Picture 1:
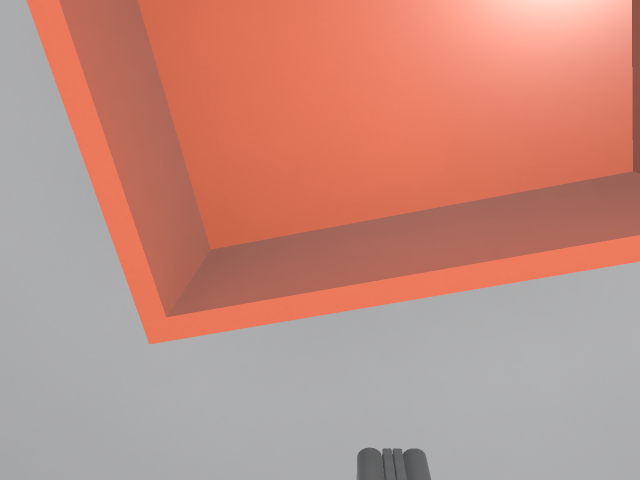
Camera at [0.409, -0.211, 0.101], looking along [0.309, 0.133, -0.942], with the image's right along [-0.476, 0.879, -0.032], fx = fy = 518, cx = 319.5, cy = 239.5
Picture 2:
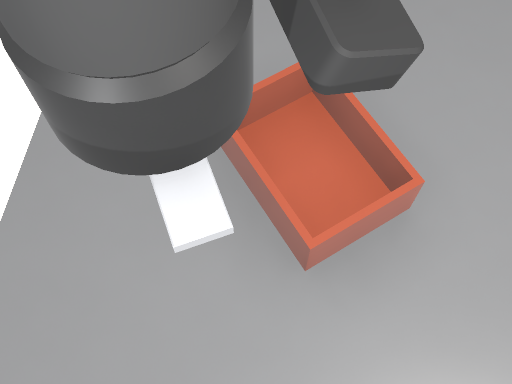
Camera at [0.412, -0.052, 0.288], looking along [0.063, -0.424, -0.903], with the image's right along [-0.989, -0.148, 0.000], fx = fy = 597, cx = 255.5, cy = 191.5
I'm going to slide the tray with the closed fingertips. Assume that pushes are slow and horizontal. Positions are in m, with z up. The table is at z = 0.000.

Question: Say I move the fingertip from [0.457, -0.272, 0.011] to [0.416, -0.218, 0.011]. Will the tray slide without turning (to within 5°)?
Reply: Yes.
